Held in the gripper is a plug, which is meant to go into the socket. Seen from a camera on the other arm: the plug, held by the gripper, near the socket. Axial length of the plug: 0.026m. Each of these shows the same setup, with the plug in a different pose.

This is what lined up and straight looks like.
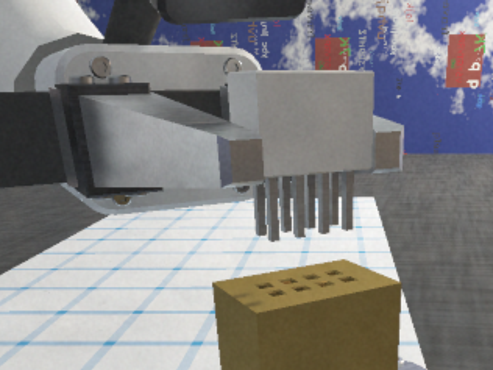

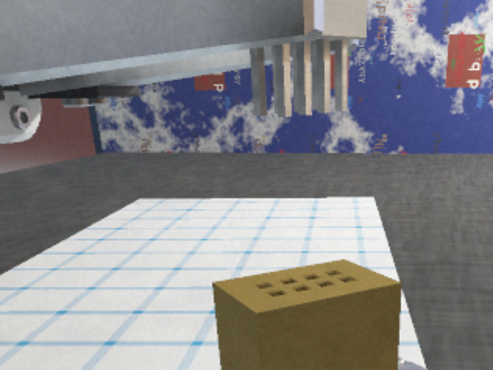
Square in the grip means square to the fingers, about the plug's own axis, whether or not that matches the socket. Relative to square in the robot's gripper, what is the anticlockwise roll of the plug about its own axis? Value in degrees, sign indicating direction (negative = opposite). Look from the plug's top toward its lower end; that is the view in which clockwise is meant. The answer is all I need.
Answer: -24
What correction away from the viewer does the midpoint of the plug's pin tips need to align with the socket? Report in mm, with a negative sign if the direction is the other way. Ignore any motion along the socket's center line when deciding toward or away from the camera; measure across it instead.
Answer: 0.1
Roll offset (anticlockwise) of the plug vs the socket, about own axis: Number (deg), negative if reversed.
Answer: 23
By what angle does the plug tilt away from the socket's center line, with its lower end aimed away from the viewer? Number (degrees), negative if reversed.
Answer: 2
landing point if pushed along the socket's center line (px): (306, 282)

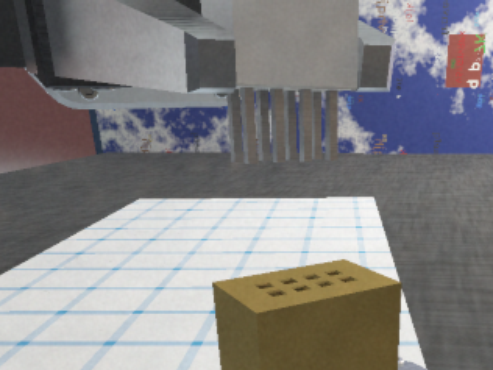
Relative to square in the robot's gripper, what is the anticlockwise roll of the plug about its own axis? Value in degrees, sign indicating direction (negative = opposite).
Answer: 2
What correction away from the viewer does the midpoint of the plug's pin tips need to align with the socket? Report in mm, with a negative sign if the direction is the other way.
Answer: 3.2
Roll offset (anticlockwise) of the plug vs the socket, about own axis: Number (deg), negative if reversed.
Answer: 1
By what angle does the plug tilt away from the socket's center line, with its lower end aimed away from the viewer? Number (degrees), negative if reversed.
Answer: -3
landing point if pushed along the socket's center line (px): (290, 288)
